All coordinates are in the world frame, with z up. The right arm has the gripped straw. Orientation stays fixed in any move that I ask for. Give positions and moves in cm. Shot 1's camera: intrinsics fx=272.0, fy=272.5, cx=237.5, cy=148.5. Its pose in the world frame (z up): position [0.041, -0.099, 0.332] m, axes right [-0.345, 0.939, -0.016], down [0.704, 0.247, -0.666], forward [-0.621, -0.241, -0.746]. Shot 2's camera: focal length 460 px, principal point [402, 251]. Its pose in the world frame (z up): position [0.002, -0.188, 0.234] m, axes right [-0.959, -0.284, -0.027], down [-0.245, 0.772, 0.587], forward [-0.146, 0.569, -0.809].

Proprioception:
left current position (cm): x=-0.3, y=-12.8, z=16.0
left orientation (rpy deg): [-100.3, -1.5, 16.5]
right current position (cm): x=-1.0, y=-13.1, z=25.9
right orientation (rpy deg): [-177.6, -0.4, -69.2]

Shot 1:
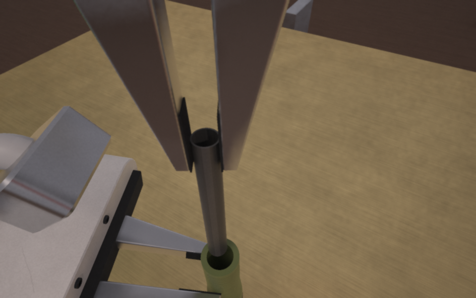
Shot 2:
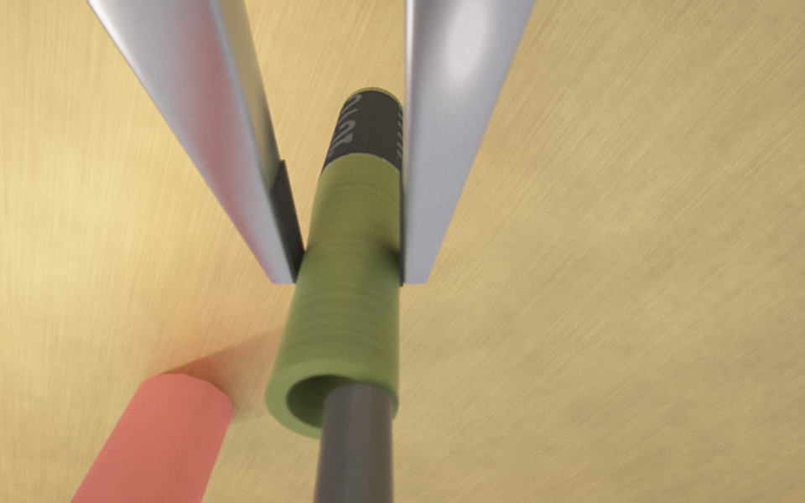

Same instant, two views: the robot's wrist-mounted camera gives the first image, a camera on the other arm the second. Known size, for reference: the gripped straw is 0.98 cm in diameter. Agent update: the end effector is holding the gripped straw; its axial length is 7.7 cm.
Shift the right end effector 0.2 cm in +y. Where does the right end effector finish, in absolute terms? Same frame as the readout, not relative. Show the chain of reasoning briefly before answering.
Now at x=-1.0, y=-13.1, z=25.9
Move by x=0.0, y=0.2, z=0.0
x: -1.0 + 0.0 = -1.0
y: -13.1 + 0.2 = -12.9
z: 25.9 + 0.0 = 25.9
Answer: x=-1.0, y=-12.9, z=25.9

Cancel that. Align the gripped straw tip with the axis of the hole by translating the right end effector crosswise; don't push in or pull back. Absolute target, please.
x=-0.7, y=-12.8, z=25.9

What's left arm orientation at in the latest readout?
[-100.3, -1.5, 16.5]
